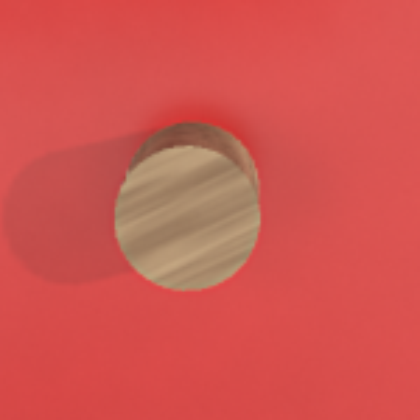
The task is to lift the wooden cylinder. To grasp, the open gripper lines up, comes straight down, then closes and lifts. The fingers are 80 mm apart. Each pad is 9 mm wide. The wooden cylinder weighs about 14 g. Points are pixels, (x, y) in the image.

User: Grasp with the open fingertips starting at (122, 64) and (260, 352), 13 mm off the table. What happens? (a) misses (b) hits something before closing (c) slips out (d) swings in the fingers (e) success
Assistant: e
